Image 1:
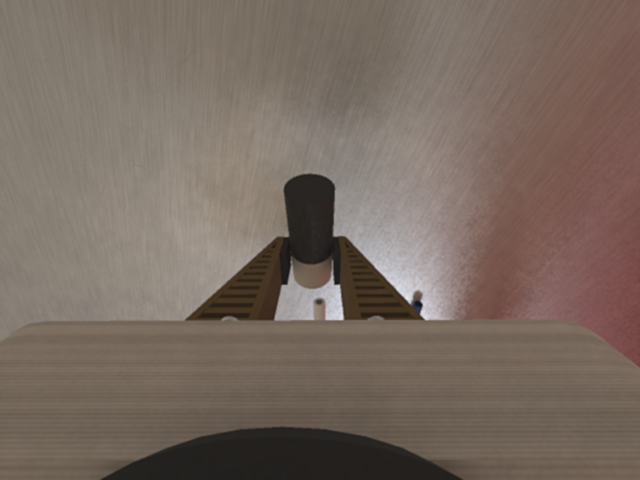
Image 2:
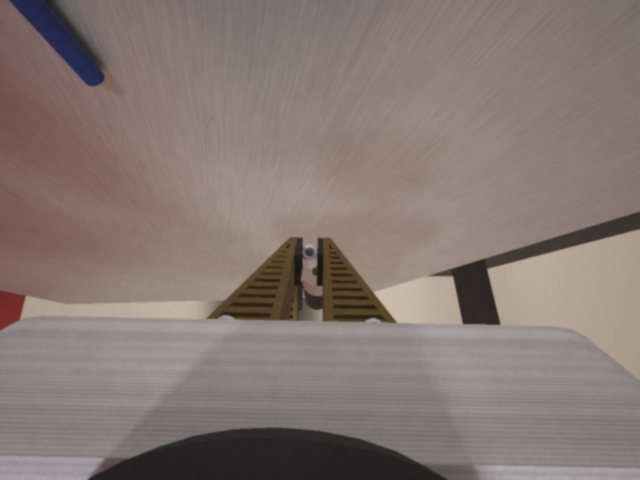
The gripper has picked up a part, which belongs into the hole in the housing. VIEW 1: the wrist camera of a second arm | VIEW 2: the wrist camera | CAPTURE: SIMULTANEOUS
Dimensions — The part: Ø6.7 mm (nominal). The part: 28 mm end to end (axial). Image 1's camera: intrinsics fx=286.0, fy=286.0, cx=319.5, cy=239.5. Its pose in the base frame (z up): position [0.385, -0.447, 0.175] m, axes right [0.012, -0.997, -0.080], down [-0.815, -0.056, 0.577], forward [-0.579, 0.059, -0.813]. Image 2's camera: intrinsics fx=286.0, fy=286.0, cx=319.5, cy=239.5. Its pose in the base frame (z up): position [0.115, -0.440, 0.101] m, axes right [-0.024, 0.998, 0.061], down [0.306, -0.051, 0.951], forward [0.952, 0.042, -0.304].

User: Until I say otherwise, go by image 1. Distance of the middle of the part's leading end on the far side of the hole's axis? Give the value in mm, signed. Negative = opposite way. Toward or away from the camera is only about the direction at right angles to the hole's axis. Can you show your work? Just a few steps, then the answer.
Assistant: Image 1: tip at [319, 301], hole at [312, 272]
Image 2: tip at [311, 262], hole at [317, 270]
Let g be the gap along the axis, d the offset away from image 1's camera, and s the offset to the right in image 1
s ≈ 3.3 mm
In image 1 it looks 16.2 mm out along the axis: 0.6 g - 0.8 d + 0.01 s = 16.2
In image 2 it looks 4.4 mm out along the axis: 0.38 g + 0.92 d + 0.04 s = 4.4
Solving: g = 21.4 mm, d = -4.2 mm
Answer: -4.2
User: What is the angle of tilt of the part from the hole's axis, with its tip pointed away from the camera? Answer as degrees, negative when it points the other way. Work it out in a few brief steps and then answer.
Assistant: Tip at [319, 301]
10 mm back along its center line: [319, 314]
If it were straight, that would be at [319, 311]
The difference has a component of 4.0 px closer to the camera
At about 1.55 px/mm, that's 4.0 / 1.55 = 2.6 mm
Its tail end leans asin(2.6 / 10) = 15° that way, so its tip points farther from the camera
Answer: +15
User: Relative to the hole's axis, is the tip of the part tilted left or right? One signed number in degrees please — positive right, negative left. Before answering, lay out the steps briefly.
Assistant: Tip at [319, 301]
10 mm back along its center line: [319, 314]
If it were straight, that would be at [319, 311]
The difference has a component of 0.1 px left
At about 1.73 px/mm, that's 0.1 / 1.73 = 0.1 mm
Its tail end leans asin(0.1 / 10) = 1° that way, so its tip points right
Answer: +1
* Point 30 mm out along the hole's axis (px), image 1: [313, 303]
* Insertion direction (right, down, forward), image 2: [-0.01, 0.48, 0.88]
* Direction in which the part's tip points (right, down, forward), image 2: [-0.01, 0.24, 0.97]
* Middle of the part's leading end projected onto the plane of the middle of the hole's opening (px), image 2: [311, 276]
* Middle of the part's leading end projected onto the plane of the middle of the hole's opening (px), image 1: [319, 279]
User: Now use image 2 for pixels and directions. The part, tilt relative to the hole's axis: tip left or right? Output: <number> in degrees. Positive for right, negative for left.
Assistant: +1
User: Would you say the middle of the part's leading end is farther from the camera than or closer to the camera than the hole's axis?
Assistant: Closer
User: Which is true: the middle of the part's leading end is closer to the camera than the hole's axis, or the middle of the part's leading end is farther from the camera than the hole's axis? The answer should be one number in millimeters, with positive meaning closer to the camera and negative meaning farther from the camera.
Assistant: +3.9
